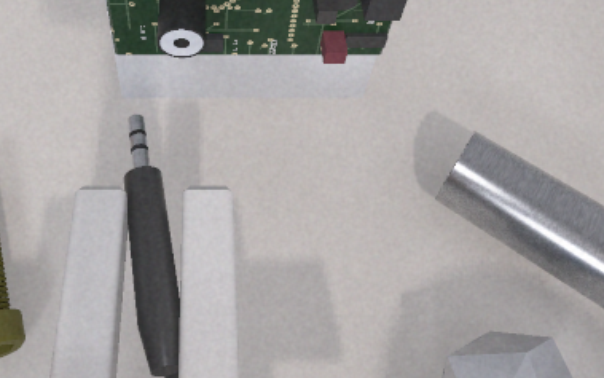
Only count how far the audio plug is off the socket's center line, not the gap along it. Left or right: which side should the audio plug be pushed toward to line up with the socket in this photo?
right
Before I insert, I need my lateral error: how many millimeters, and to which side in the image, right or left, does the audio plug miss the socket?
9.1 mm, left
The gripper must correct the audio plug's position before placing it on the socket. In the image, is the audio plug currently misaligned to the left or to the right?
To the left
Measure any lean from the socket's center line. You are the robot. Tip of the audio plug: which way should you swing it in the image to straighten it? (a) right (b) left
a
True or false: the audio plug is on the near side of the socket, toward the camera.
False
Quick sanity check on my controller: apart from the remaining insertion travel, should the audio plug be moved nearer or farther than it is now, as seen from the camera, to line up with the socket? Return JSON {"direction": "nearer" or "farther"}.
{"direction": "nearer"}
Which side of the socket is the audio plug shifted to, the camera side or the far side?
The far side, 2.6 mm.
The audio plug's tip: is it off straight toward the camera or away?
Away, by 5.5°.
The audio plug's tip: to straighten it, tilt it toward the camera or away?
Toward, by 5.5°.
